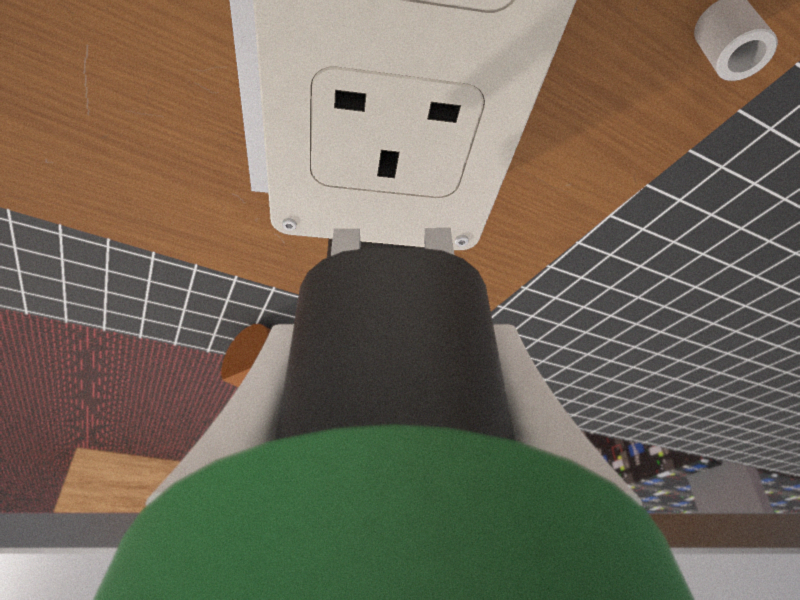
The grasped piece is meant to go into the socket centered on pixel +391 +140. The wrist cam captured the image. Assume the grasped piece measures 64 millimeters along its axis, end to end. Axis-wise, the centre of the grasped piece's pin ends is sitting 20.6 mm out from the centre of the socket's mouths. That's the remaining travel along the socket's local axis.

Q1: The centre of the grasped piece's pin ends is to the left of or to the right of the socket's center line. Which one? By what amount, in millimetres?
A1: 0 mm
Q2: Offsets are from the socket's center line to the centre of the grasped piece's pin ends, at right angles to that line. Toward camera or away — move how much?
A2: 22 mm toward the camera.
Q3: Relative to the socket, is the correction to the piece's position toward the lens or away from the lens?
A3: Toward the lens
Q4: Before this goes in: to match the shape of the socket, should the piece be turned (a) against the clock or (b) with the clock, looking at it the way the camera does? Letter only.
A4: b
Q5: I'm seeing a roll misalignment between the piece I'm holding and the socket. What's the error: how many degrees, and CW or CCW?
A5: 8° CCW
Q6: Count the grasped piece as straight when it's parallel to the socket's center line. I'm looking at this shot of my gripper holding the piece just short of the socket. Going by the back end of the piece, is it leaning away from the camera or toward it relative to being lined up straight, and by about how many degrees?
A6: Toward the camera, 8°
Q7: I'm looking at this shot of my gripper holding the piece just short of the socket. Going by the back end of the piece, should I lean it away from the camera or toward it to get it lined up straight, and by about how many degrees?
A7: Away from the camera, 8°
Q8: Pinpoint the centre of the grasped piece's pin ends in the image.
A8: [392, 261]
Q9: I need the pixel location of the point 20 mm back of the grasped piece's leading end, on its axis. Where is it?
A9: [393, 320]
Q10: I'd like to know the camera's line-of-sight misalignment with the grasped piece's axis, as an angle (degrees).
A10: 43
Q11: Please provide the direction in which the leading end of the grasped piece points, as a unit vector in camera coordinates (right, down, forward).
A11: [-0.01, -0.73, 0.68]
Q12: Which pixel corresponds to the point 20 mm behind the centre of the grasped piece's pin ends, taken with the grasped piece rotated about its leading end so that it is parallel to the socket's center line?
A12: [392, 327]
